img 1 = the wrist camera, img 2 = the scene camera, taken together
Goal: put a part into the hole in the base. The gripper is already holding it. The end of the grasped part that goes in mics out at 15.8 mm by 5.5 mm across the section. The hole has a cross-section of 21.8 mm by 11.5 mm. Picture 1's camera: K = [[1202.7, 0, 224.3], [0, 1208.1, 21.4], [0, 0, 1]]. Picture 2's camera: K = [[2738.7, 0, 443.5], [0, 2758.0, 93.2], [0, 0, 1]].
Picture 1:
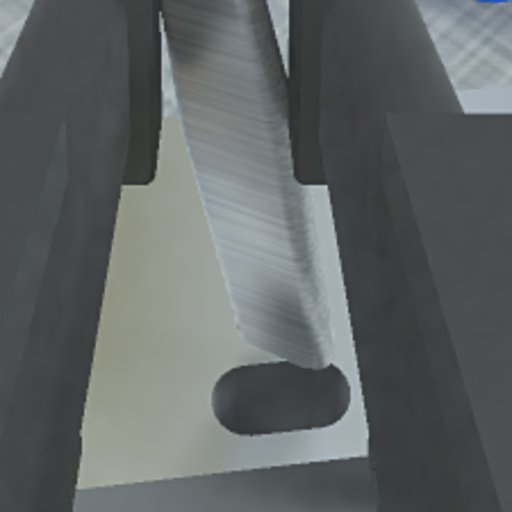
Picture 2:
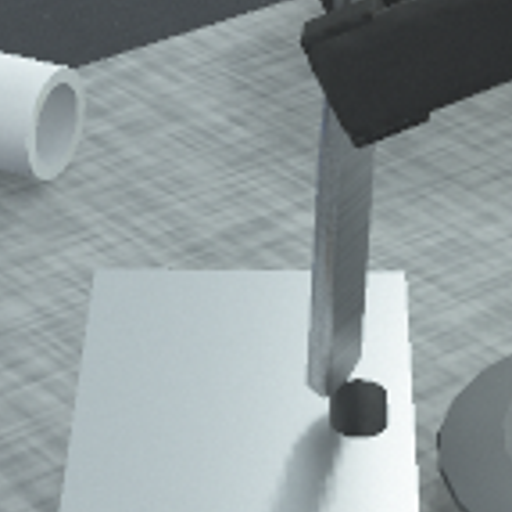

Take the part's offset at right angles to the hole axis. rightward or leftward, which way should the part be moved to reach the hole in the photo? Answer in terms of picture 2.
rightward
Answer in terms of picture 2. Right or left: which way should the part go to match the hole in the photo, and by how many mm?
Right, 5 mm
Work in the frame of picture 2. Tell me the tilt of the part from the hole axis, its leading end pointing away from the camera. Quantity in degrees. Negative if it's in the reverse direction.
8
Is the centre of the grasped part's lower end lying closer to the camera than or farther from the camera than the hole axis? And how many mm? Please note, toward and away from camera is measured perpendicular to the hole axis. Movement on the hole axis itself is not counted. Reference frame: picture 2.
Farther, 2 mm
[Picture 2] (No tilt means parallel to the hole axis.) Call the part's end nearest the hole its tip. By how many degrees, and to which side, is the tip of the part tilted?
2° to the left
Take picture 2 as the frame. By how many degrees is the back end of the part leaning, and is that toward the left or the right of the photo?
2°, toward the right.
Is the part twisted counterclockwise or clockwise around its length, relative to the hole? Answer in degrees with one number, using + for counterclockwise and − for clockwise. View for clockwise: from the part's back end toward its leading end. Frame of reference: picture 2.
-33
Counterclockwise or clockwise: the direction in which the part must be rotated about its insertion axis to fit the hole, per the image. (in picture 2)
counterclockwise
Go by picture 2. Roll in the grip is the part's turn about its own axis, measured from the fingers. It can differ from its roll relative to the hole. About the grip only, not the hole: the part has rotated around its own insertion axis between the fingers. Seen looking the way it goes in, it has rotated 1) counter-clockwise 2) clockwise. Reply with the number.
2
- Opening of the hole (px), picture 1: (281,396)
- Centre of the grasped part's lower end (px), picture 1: (289,350)
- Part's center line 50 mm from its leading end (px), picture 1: (251,177)
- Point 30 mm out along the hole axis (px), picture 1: (289,297)
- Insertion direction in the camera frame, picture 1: [0.00, 0.68, 0.74]
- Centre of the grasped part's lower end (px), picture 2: (333,384)
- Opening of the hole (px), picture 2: (359,408)
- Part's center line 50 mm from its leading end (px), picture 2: (345,178)
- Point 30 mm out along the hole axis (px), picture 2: (362,275)
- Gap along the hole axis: 4 mm
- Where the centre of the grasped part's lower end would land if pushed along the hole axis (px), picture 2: (332,402)
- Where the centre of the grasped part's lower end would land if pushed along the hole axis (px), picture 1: (288,363)
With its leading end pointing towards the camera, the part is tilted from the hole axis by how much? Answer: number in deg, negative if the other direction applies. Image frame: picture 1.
-4
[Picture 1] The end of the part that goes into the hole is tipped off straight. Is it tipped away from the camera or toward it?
away
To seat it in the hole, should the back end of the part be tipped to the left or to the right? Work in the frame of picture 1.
right
